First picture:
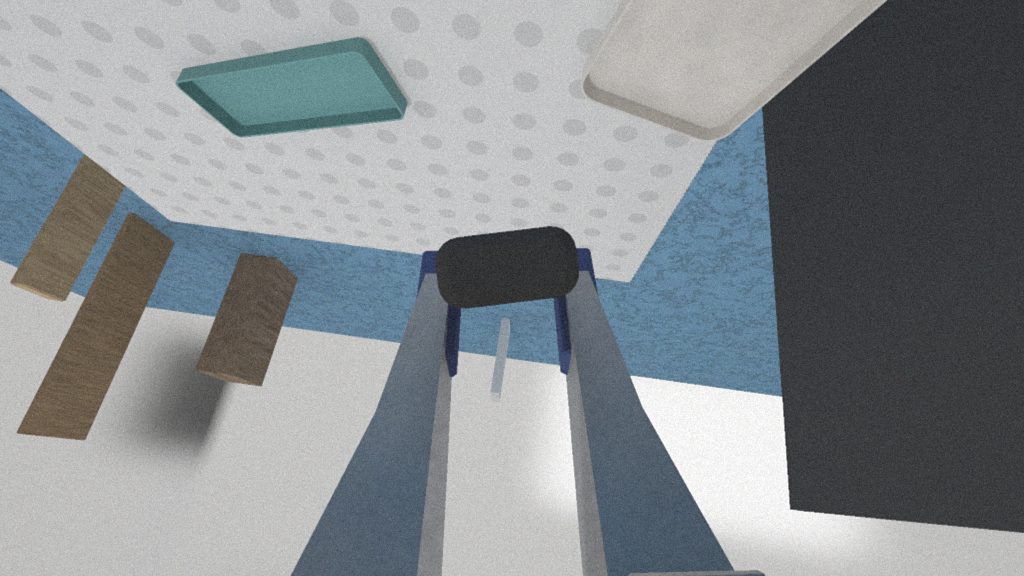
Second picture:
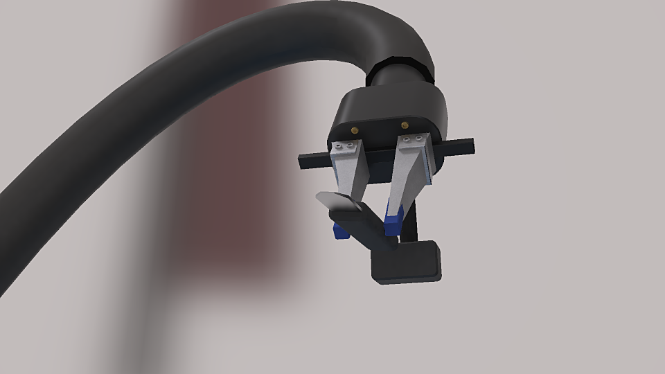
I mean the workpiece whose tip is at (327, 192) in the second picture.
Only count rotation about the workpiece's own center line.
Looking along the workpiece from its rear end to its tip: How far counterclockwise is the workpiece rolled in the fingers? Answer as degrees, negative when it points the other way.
6
